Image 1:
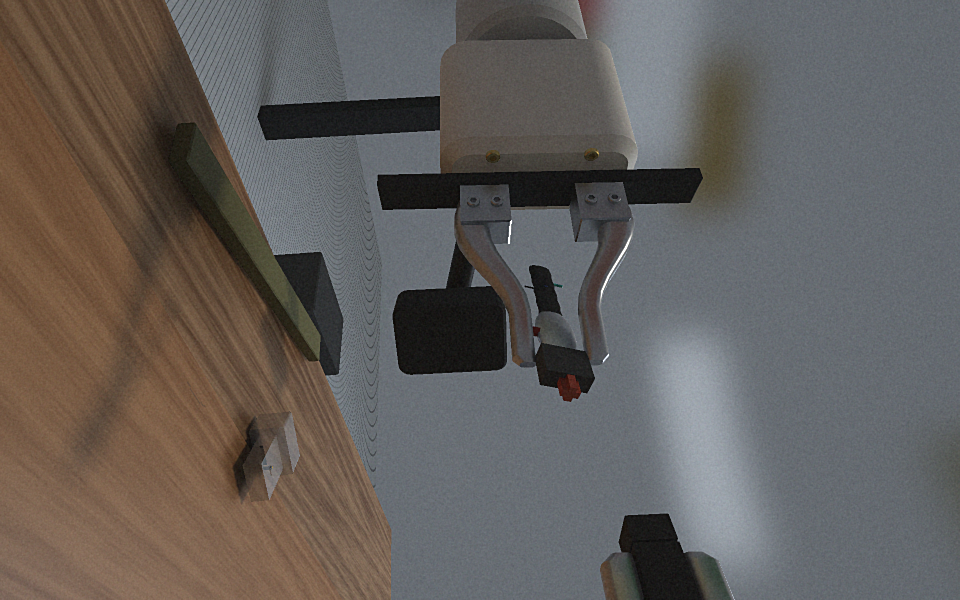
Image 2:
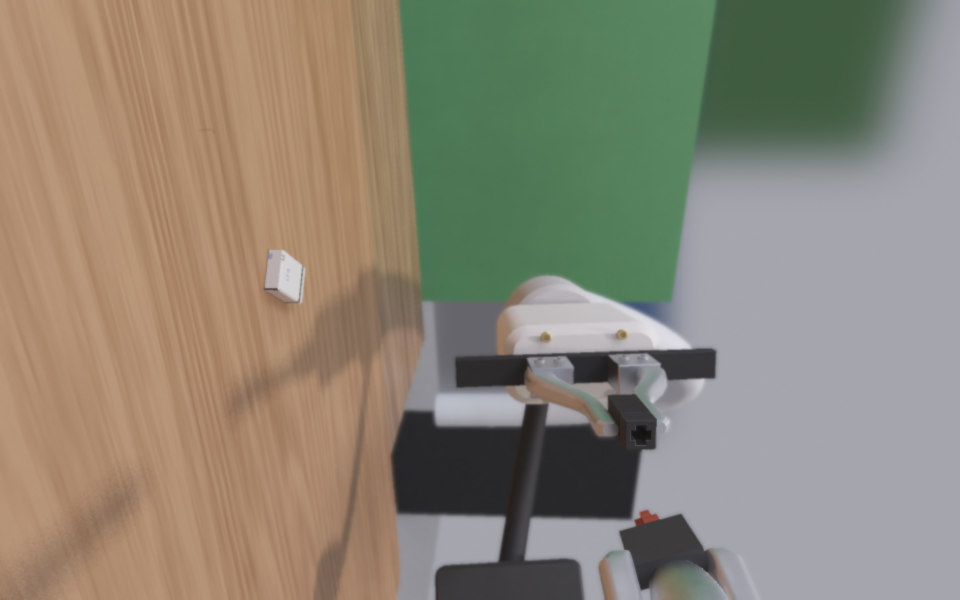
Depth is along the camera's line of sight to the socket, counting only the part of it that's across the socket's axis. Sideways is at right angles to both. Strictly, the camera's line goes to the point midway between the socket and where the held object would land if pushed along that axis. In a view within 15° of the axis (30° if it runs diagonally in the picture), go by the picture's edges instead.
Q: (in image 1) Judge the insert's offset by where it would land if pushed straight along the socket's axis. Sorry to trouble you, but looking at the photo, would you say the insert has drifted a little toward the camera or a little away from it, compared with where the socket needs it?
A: toward
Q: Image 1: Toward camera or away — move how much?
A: 7 mm away from the camera.
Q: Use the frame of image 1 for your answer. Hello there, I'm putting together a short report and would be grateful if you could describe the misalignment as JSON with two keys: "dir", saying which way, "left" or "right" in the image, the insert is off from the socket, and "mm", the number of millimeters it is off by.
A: {"dir": "left", "mm": 7}
